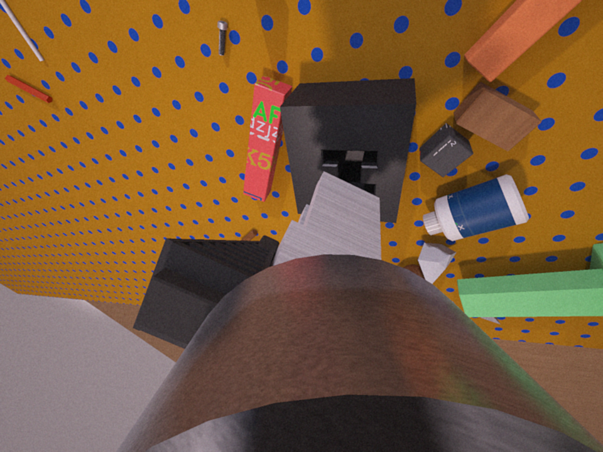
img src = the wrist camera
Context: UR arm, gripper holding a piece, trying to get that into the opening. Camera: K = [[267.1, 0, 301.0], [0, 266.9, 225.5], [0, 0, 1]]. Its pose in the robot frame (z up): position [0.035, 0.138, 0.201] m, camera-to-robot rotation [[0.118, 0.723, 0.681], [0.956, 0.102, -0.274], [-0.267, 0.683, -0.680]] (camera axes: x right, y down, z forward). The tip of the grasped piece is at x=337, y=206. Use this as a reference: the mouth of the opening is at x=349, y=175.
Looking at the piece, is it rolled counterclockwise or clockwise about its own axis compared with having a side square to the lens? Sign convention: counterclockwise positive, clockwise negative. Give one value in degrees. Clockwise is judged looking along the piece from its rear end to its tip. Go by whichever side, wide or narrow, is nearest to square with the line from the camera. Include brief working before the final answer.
Across its tip, its midline runs from x=313, y=194 to x=361, y=217
Square to the camera, that would run from x=311, y=201 to x=364, y=210
So it's rolled about 18° clockwise
Answer: -18
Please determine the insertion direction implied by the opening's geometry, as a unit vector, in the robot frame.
[0.00, 0.00, -1.00]
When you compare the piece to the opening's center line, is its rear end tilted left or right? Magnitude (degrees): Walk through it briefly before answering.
Tip at x=337, y=206
30 mm back along its center line: x=331, y=238
If it were straight, that would be at x=327, y=242
The difference has a component of 2.8 px right
At about 1.96 px/mm, that's 2.8 / 1.96 = 1.4 mm
Its rear end leans asin(1.4 / 30) = 3° that way, so its tip points left
Answer: 3° right
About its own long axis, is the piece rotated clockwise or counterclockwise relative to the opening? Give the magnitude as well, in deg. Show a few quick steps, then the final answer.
Across its tip, its midline runs from x=313, y=194 to x=361, y=217
Matched to the opening, that would run from x=311, y=205 to x=365, y=207
So it's rolled about 28° clockwise
Answer: 28° clockwise
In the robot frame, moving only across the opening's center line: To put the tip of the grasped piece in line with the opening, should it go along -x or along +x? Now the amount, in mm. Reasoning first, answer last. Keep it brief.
Move right ≈ 1.7 mm, along [0.22, 0.98, 0.00]
Move farther from the camera ≈ 0.0 mm, along [0.98, -0.22, 0.00]
x: 1.7 × 0.22 + 0.0 × 0.98 = 0.4 mm
Answer: 0.4 mm +x
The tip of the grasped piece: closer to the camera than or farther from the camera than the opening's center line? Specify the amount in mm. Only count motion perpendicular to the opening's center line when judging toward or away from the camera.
0.0 mm
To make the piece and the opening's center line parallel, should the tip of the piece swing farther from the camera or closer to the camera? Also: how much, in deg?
7° closer
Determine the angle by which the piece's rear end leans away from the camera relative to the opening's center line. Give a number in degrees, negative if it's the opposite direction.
-7
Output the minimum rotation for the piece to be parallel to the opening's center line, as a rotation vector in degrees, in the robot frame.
[4, 6, 0]
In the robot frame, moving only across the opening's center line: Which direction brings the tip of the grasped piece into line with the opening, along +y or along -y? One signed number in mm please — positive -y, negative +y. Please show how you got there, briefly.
Move right ≈ 1.7 mm, along [0.22, 0.98, 0.00]
Move farther from the camera ≈ 0.0 mm, along [0.98, -0.22, 0.00]
y: 1.7 × 0.98 + 0.0 × -0.22 = 1.7 mm
Answer: -1.7
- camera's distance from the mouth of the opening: 18.8 cm
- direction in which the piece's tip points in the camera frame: [0.21, -0.61, 0.76]
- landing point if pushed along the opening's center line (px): x=346, y=174
